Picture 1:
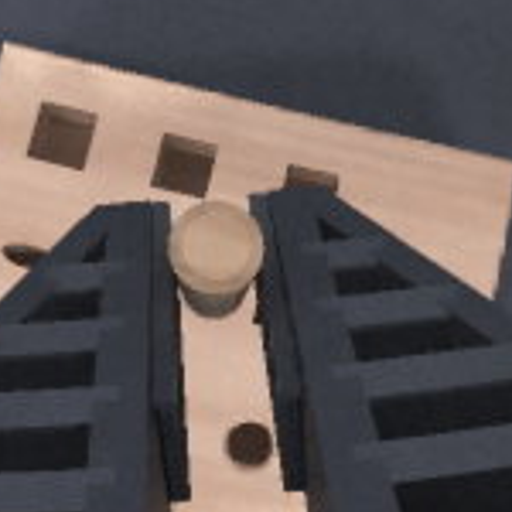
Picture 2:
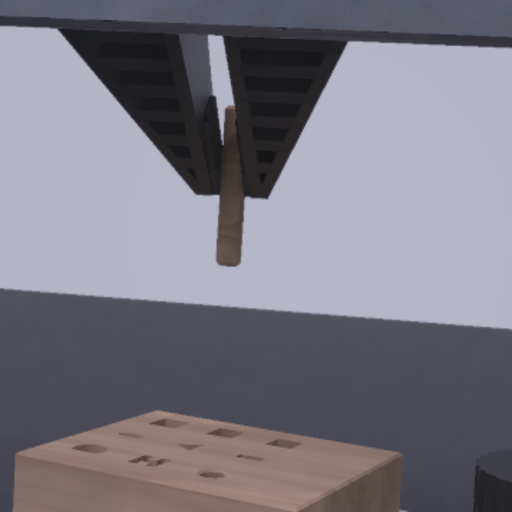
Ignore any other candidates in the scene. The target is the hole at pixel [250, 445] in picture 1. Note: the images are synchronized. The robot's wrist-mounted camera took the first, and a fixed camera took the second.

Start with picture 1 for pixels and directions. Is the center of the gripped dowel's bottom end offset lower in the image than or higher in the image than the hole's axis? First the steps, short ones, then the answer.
Leading end at (213, 288), hole at (250, 445)
Gap along the axis ≈ 44.1 mm
Pushed straight in, it lands at (217, 315)
Its miss has a component of 129.5 px toward the top of the picture
Scale that way ≈ 7.75 px/mm
Offset = 129.5 / 7.75 = 16.7 mm
=> Higher
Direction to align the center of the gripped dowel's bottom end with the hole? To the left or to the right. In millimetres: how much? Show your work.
Leading end at (213, 288), hole at (250, 445)
Gap along the axis ≈ 44.1 mm
Pushed straight in, it lands at (217, 315)
Its miss has a component of 33.3 px to the left
Scale that way ≈ 7.88 px/mm
Offset = 33.3 / 7.88 = 4.2 mm
=> 4.2 mm right
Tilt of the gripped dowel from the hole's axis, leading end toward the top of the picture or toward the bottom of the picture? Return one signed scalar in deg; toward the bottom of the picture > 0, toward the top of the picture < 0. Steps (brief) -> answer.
Leading end at (213, 288)
30 mm back along its center line: (215, 256)
If it were straight, that would be at (209, 252)
The difference has a component of 4.2 px toward the bottom of the picture
At about 14.92 px/mm, that's 4.2 / 14.92 = 0.3 mm
Its rear end leans asin(0.3 / 30) = 1° that way, so its leading end points toward the top of the picture
=> -1
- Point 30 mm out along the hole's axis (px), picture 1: (256, 460)
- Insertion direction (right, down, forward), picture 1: [-0.03, 0.31, 0.95]
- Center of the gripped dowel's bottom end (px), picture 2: (228, 265)
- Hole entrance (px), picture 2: (213, 473)
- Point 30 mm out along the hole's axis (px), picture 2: (220, 337)
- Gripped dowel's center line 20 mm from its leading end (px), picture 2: (233, 179)
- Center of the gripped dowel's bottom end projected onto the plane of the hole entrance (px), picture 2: (218, 453)
